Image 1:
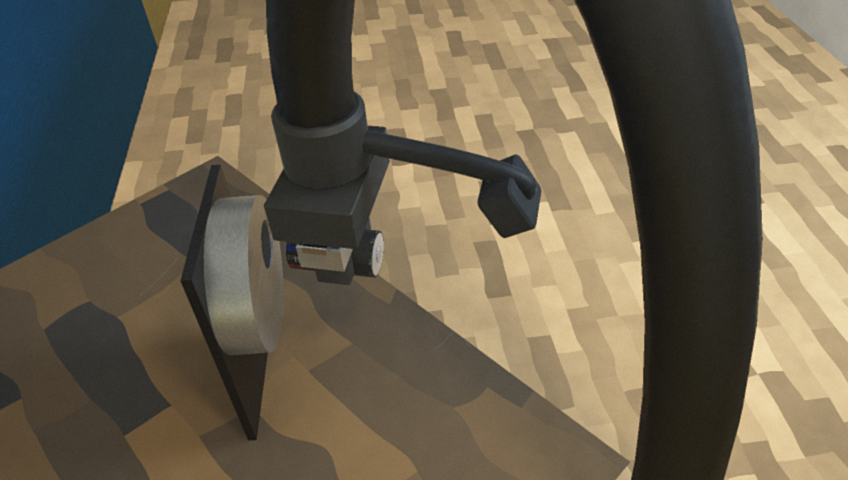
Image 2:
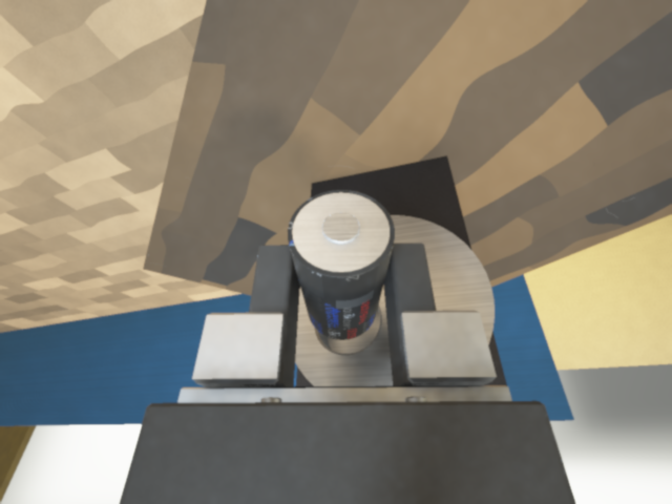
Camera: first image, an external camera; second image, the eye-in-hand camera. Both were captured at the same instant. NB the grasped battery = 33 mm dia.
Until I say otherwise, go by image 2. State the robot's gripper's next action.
Tilt the grasped battery's back end 15 degrees to the left, pivoting on its tip. Shift the grasped battery 3 mm to the left. Then push it straight in.
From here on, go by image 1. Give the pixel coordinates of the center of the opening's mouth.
(267, 245)
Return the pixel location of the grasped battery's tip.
(294, 245)
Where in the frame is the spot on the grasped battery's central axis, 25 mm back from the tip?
(328, 248)
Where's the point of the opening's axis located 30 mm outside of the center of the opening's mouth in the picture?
(309, 241)
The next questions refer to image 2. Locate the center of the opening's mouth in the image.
(347, 319)
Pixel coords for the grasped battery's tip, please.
(342, 305)
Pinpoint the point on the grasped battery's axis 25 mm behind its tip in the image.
(341, 281)
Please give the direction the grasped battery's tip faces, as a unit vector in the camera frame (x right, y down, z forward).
[0.02, 0.53, 0.85]
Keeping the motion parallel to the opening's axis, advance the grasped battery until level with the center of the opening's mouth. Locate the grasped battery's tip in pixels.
(351, 319)
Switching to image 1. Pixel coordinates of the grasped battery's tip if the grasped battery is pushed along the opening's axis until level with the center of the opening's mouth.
(266, 247)
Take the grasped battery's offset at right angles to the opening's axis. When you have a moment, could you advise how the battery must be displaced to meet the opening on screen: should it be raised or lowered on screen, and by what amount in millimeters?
Raised, 2 mm
